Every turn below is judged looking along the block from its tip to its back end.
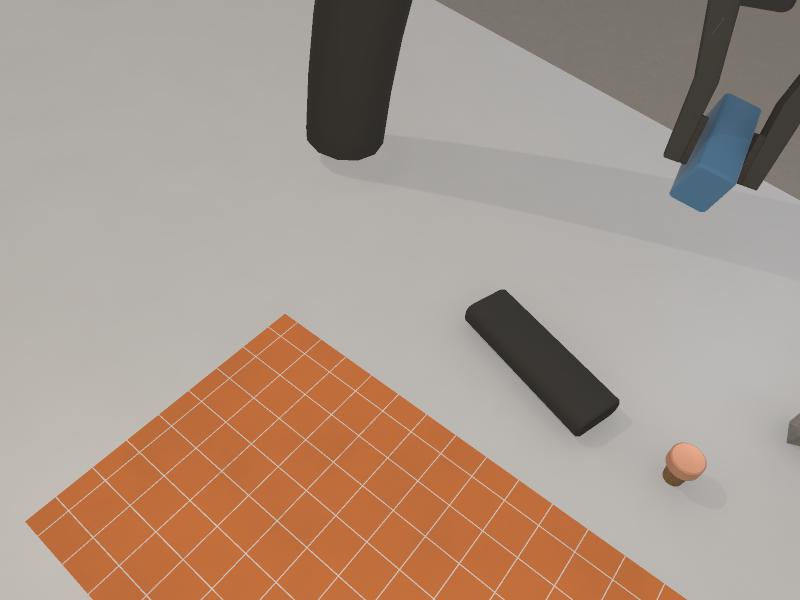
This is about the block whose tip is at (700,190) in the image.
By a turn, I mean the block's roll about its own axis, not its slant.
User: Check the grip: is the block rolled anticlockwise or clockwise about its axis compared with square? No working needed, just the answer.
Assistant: clockwise
